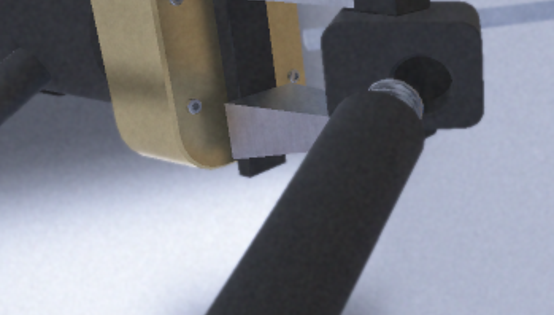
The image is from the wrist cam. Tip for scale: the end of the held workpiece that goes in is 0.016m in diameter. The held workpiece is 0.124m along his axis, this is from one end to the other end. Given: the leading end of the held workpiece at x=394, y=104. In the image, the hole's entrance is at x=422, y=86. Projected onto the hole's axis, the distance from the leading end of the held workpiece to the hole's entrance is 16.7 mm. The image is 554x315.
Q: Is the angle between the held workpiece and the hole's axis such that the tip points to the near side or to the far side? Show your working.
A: If it were straight, the held workpiece would be seen about 17° from end-on
It's seen about 30° from end-on
Its rear end leans 30 - 17 = 13° to the far side, so its tip points to the near side
Final answer: Near side

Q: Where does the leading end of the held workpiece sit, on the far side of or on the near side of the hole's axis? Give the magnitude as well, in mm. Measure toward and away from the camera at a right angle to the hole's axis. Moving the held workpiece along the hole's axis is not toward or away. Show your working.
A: Tip at x=394, y=104, hole at x=422, y=86
Gap along the axis ≈ 16.7 mm
Pushed straight in, it lands at x=399, y=87
Its miss has a component of 6.6 px to the far side
Scale that way ≈ 3.39 px/mm
Offset = 6.6 / 3.39 = 1.9 mm
Final answer: 1.9 mm to the far side

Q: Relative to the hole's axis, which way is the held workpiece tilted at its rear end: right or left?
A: Left

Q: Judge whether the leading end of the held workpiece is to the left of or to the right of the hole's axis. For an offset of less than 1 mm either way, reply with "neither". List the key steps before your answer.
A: Tip at x=394, y=104, hole at x=422, y=86
Gap along the axis ≈ 16.7 mm
Pushed straight in, it lands at x=399, y=87
Its miss has a component of 22.6 px left
Scale that way ≈ 3.64 px/mm
Offset = 22.6 / 3.64 = 6.2 mm
Final answer: Left
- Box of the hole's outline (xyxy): [391, 57, 452, 114]
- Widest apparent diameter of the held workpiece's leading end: 57 px
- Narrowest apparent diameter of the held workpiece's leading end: 47 px
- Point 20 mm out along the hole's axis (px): x=418, y=107
